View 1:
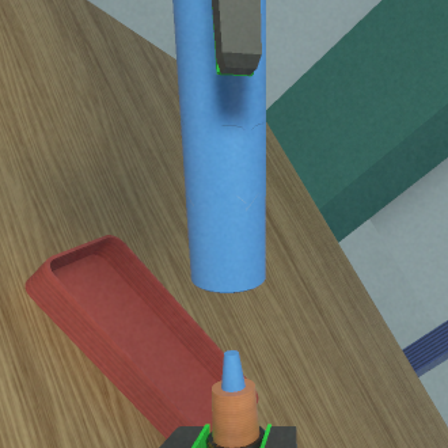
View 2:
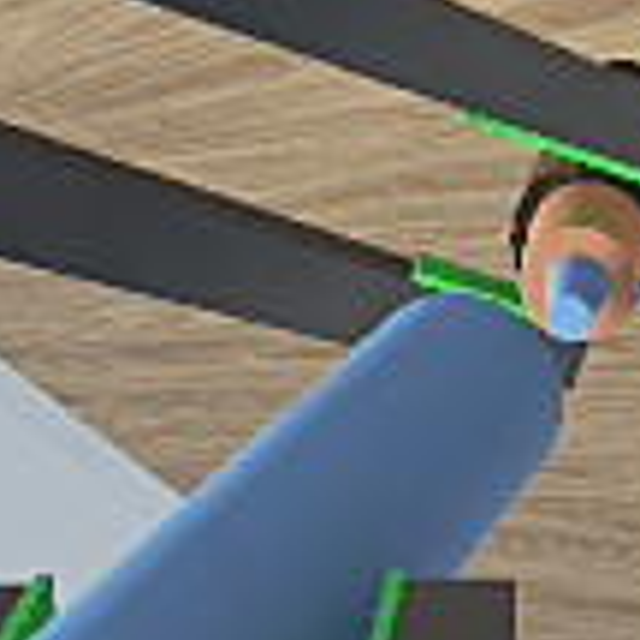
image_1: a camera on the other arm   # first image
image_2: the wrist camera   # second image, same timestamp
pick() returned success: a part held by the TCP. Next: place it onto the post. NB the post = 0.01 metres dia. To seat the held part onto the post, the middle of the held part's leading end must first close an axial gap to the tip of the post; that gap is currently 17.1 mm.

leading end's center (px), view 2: (464, 392)
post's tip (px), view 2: (569, 315)
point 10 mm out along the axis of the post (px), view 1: (228, 306)
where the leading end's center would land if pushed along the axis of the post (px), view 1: (234, 362)

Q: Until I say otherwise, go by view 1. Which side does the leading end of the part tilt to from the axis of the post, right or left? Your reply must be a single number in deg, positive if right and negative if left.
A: -1.5

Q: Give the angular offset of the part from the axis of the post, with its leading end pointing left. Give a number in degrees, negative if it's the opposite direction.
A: 1.5

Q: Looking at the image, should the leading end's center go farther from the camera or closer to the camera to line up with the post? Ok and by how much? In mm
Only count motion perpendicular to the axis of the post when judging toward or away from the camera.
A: 5 mm farther

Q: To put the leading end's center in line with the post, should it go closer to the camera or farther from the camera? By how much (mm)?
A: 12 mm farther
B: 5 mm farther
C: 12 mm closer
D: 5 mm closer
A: B
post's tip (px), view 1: (231, 353)
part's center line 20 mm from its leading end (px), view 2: (353, 512)
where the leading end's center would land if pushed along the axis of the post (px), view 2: (495, 310)
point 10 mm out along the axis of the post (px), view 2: (556, 361)

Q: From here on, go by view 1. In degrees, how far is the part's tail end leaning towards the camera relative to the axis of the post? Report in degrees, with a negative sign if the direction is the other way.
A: 10.4

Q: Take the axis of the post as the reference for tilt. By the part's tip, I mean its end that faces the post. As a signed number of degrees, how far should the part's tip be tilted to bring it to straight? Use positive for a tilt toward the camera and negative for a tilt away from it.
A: +10.4°
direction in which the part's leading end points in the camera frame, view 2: [0.22, -0.19, 0.96]
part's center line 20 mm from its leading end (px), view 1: (225, 171)
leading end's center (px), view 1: (228, 278)

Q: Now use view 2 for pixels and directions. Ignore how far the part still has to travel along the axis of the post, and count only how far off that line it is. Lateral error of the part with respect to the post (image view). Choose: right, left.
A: Left

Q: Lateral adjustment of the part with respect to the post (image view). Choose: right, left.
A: Right
